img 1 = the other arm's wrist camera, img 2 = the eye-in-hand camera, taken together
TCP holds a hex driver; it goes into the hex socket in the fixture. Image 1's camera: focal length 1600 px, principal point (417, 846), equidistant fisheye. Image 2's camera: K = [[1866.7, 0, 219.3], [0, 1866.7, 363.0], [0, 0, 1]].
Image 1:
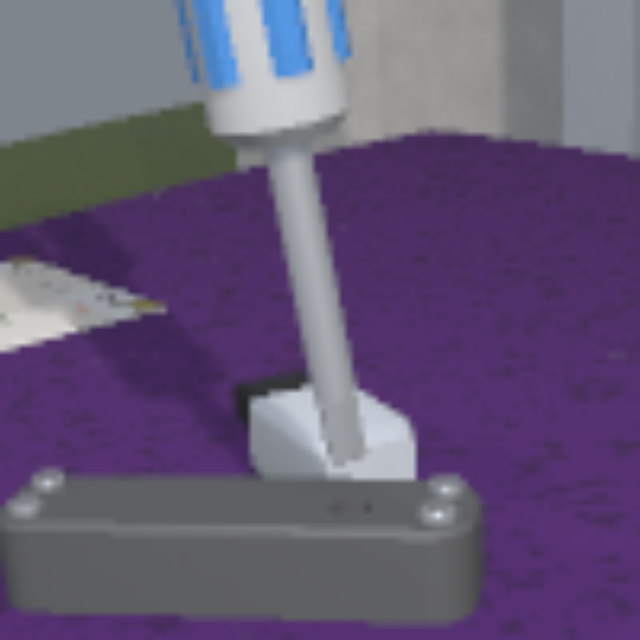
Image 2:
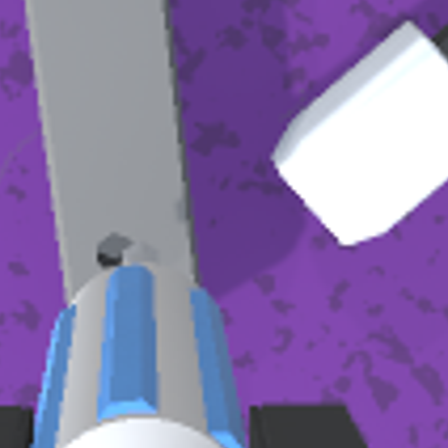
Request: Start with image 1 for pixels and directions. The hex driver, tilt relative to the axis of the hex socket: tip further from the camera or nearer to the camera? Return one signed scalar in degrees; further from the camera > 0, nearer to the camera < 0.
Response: 1.2
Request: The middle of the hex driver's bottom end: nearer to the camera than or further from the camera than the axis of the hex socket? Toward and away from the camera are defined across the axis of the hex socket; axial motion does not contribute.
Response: further
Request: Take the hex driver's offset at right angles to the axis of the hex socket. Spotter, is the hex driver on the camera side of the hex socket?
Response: No
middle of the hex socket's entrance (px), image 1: (349, 507)
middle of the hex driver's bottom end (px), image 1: (347, 456)
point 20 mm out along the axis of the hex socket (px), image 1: (343, 381)
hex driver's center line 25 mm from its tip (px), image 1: (317, 299)
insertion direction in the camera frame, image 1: [0.02, 0.82, 0.57]
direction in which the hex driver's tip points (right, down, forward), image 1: [0.16, 0.79, 0.59]
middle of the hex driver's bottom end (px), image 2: (140, 260)
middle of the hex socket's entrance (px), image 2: (116, 253)
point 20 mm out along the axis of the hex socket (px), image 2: (123, 294)
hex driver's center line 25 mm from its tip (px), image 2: (141, 294)
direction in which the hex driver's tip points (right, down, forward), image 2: [-0.04, -0.24, 0.97]
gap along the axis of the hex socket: 6.9 mm
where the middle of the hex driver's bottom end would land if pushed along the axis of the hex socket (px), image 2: (138, 246)
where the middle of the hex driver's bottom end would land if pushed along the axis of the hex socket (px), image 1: (349, 498)
